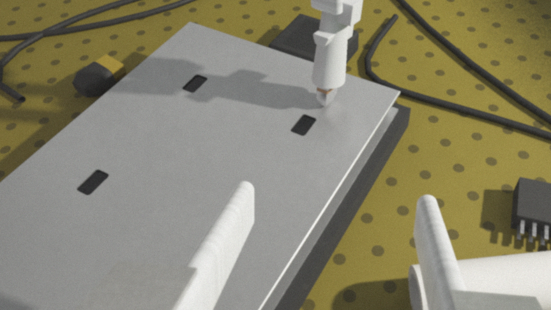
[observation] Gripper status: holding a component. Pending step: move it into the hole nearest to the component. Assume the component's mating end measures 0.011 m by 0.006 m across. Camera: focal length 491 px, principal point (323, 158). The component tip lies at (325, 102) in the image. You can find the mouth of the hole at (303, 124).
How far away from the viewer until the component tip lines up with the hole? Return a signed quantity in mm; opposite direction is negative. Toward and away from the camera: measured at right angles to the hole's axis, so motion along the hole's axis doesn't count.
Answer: -13
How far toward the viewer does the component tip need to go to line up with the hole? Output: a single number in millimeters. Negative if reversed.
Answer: 13
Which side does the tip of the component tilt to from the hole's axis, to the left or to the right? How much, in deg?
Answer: 7° left
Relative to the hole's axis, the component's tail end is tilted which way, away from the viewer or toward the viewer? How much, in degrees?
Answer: 11° away
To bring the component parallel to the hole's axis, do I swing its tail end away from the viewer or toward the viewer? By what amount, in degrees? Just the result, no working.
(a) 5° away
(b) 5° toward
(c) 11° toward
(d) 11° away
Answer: c
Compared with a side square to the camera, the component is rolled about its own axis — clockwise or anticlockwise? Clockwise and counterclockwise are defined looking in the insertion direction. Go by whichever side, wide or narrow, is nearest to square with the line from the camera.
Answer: Clockwise
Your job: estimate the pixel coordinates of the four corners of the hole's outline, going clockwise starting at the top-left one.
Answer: (303, 113), (316, 118), (303, 136), (290, 130)
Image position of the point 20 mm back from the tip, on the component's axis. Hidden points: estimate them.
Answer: (329, 66)
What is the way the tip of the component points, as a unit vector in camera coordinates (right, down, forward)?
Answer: [-0.09, 0.77, 0.63]
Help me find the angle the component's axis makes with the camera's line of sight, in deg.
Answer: 58
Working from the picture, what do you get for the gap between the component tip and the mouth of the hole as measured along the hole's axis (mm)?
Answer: 1
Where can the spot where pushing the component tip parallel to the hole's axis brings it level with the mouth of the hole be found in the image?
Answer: (325, 103)
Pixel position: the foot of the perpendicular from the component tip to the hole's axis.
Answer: (303, 123)
